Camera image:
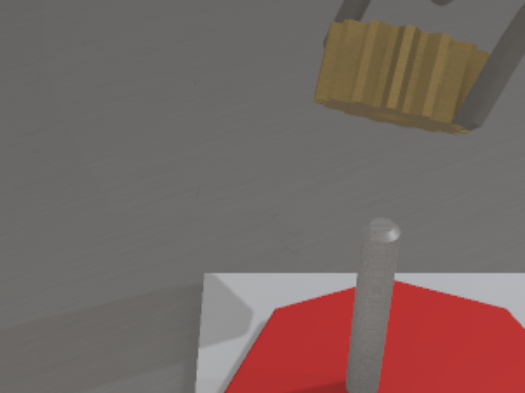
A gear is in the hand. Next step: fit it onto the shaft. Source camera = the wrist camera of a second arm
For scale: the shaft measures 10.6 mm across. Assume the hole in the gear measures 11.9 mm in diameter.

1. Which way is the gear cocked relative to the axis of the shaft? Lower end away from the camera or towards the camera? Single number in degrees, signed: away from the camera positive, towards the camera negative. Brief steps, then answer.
If it were straight, the gear would be seen about 61° from end-on
It's seen about 95° from end-on
Its rear end leans 95 - 61 = 34° away from the camera, so its lower end points towards the camera
Answer: -34
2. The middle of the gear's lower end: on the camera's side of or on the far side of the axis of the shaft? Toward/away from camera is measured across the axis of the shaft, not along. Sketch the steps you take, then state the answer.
Lower end at [390, 117], shaft at [381, 225]
Gap along the axis ≈ 34.8 mm
Pushed straight on, it lands at [376, 236]
Its miss has a component of 11.4 px towards the camera
Scale that way ≈ 2.23 px/mm
Offset = 11.4 / 2.23 = 5.1 mm
Answer: camera's side
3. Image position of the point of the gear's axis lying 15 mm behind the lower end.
[406, 51]
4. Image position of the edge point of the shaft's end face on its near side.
[381, 232]
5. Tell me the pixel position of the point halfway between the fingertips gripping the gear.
[392, 89]
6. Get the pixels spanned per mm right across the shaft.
3.7
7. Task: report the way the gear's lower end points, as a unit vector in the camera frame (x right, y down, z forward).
[-0.21, 0.95, 0.23]
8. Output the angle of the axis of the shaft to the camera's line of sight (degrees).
54 degrees
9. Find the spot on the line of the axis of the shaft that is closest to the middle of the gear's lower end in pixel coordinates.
[396, 106]
